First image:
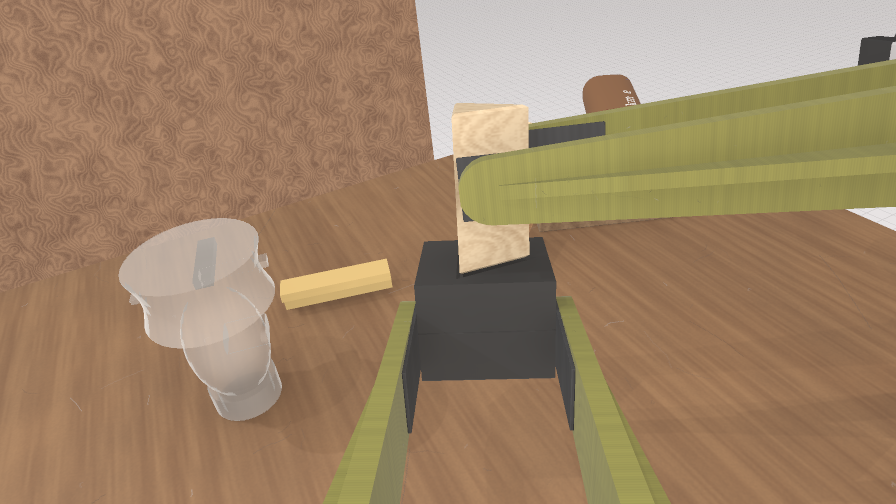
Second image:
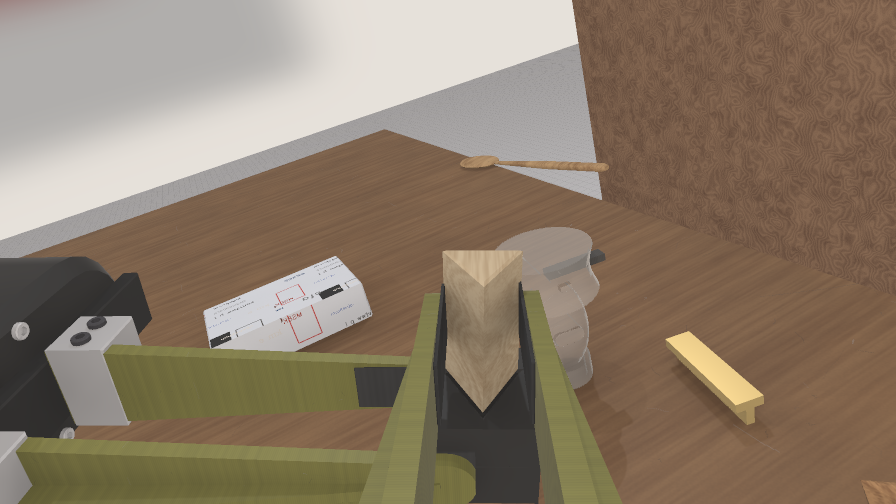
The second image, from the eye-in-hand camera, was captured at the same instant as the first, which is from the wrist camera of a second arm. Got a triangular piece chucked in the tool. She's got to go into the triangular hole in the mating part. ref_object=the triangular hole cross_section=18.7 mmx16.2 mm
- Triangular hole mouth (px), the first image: (483, 259)
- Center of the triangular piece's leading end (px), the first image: (483, 258)
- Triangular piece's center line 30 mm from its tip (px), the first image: (478, 128)
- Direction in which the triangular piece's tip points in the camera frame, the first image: [0.06, 0.93, 0.36]
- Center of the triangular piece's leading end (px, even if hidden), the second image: (481, 384)
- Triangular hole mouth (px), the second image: (482, 384)
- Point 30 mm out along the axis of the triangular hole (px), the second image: (482, 278)
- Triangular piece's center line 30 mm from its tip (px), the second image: (482, 278)
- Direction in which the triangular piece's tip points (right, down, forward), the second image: [0.02, 0.89, 0.45]
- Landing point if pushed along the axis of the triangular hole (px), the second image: (481, 384)
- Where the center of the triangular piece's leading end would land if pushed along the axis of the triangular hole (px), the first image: (483, 259)
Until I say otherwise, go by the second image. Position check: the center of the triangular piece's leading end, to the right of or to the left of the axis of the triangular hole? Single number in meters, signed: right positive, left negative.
0.0000
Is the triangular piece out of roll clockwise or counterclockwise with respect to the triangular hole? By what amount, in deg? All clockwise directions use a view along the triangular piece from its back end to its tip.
0 degrees
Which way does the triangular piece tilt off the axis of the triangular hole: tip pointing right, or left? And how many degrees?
0 degrees
